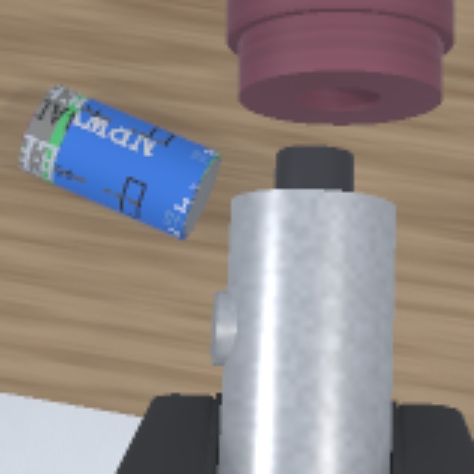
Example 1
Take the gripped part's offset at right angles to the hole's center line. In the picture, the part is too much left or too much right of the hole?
Too much left
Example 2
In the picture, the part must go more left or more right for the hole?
More right
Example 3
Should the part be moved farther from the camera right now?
Yes
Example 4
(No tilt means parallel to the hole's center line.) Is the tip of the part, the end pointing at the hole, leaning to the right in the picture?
Yes
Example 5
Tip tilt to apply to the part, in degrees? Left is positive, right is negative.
+1.8°
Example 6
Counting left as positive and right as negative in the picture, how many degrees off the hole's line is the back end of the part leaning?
1.8°
